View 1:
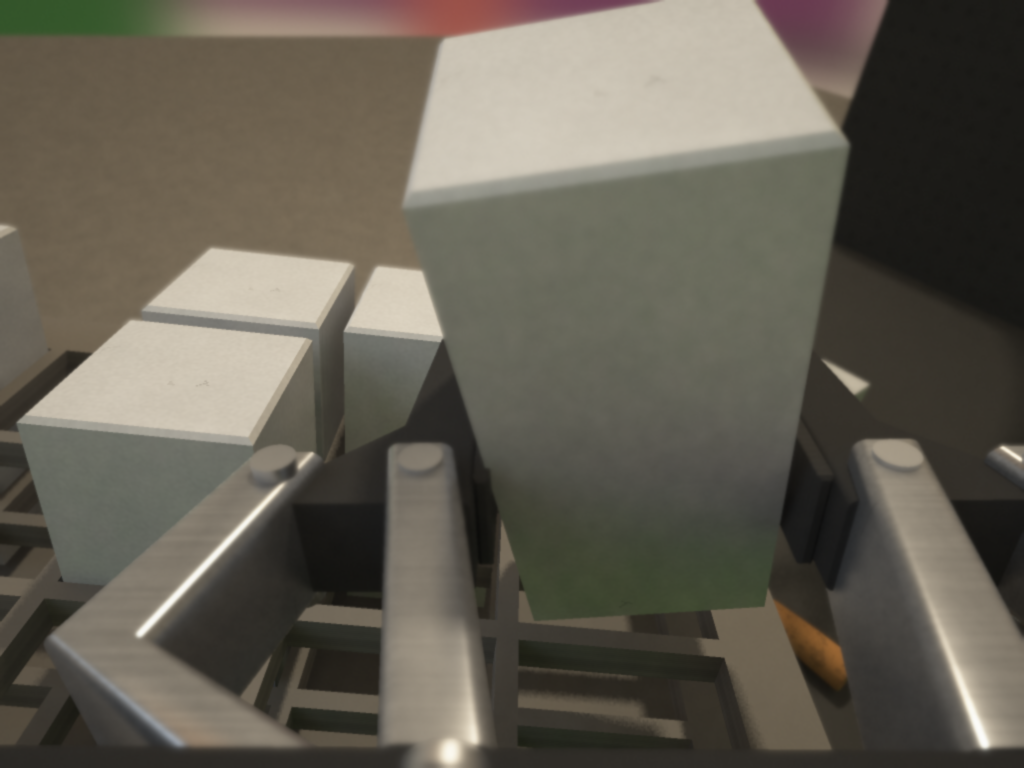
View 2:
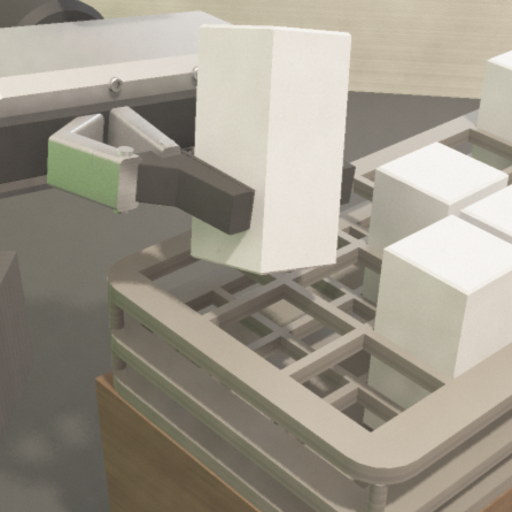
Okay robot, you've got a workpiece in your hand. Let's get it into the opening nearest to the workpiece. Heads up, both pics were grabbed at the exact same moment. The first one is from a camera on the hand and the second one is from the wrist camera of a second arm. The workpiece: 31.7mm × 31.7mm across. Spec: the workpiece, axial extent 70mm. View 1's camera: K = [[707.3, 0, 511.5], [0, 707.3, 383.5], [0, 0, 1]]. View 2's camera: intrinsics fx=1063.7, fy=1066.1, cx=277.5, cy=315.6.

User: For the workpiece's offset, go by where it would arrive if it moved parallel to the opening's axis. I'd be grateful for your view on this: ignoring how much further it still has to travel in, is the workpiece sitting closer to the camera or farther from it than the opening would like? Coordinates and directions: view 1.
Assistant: closer

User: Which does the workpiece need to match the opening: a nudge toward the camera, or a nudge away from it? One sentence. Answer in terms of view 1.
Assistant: It needs a nudge away from the camera.

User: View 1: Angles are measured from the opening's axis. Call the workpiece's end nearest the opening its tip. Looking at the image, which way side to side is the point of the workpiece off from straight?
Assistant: Right

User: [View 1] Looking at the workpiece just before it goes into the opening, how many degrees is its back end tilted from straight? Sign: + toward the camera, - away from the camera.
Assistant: +19.3°

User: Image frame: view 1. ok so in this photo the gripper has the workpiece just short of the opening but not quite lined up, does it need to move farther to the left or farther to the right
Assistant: farther to the left
